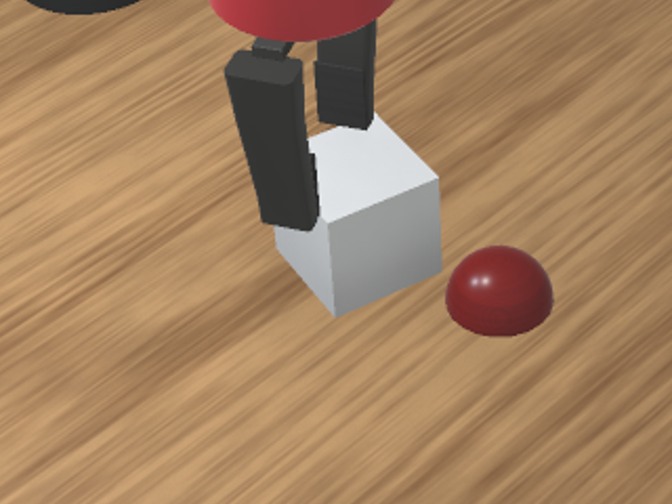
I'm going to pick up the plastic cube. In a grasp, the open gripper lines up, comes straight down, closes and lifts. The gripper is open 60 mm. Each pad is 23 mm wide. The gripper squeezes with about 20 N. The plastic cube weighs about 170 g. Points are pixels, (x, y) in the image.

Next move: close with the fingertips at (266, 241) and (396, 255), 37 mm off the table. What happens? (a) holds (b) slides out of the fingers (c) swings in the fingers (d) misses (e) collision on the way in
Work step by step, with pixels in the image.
Way in: clear.
The fingers overlap it by 20 mm from their tips.
They meet a corner or a slope.
That's too steep for friction to hold.
Answer: b
